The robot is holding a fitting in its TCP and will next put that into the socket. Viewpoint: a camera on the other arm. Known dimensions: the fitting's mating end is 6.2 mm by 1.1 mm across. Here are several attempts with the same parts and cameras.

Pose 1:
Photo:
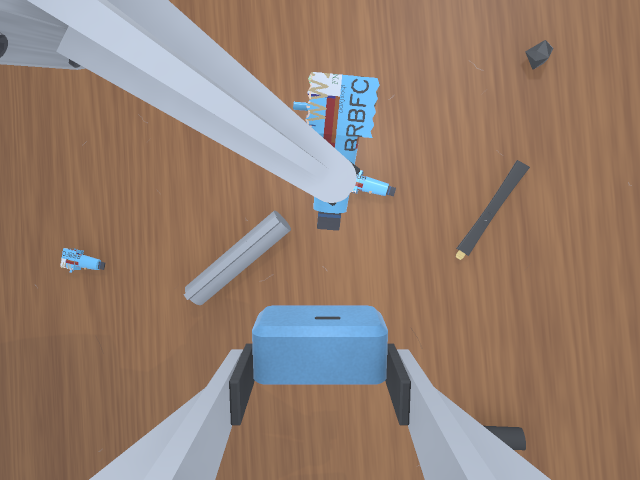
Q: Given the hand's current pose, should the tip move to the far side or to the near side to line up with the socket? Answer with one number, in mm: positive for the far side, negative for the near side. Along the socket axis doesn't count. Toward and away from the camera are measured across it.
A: -1.3
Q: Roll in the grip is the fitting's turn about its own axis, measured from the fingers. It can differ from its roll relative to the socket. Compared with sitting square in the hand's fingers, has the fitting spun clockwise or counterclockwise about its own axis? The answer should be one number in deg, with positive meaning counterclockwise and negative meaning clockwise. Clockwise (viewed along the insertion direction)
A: -9.2
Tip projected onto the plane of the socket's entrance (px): (327, 316)

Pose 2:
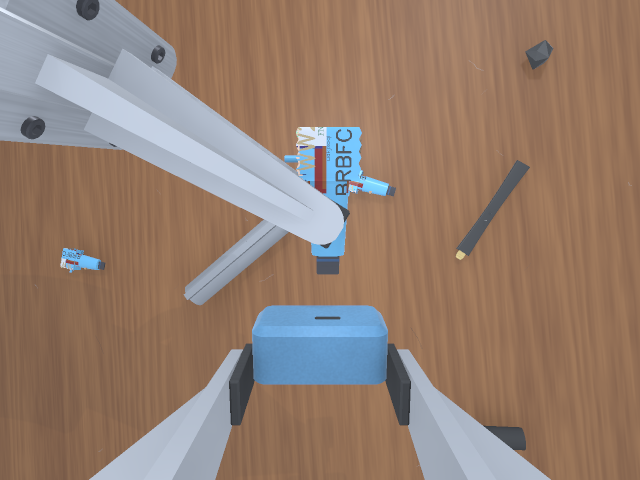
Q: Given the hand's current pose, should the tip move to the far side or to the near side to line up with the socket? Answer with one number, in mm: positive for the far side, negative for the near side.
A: 0.0
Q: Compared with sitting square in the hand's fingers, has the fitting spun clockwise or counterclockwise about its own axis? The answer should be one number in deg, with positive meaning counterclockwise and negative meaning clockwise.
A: 0.0
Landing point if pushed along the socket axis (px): (327, 317)
